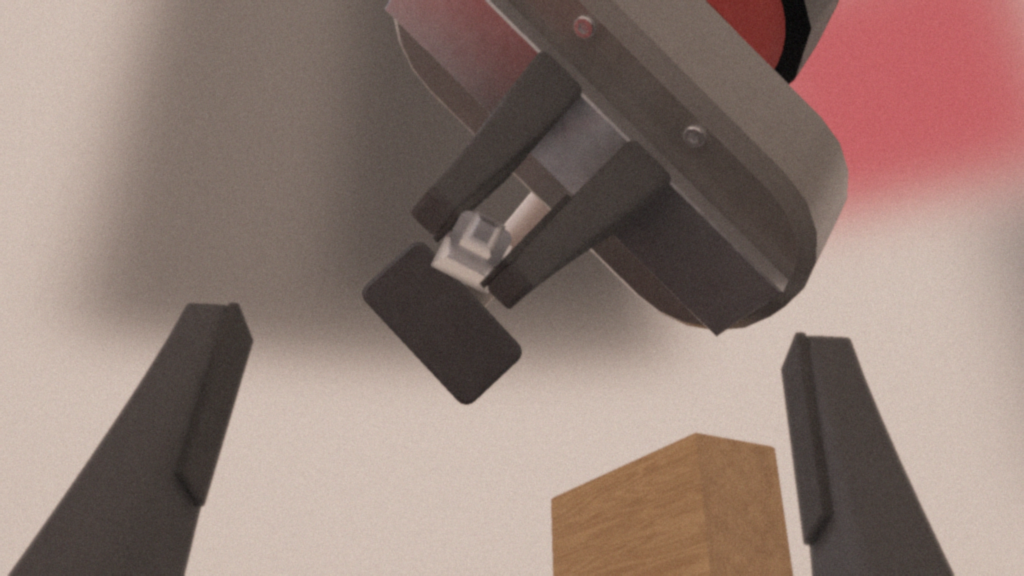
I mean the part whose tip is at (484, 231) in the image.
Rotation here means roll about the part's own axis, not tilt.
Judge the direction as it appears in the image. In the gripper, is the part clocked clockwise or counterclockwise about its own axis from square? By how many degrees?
17° counterclockwise

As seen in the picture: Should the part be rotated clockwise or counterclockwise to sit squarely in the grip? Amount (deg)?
17° clockwise

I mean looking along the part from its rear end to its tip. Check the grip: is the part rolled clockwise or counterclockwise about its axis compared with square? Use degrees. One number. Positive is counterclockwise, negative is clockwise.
-17
